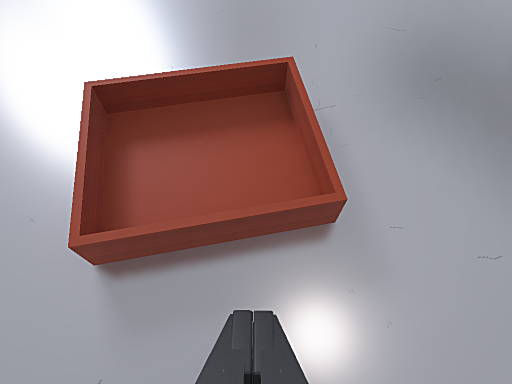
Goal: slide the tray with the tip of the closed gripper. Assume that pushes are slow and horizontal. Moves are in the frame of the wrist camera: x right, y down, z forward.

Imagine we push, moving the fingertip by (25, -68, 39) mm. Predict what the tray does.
It slides, and turns counterclockwise by about 25° (seen from above).

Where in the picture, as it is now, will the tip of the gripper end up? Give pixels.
(302, 159)

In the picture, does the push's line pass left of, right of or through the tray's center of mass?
Right of it

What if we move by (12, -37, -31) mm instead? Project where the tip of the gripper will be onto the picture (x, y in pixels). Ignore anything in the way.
(291, 243)

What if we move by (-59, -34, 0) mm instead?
(102, 237)

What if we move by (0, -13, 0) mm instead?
(252, 291)
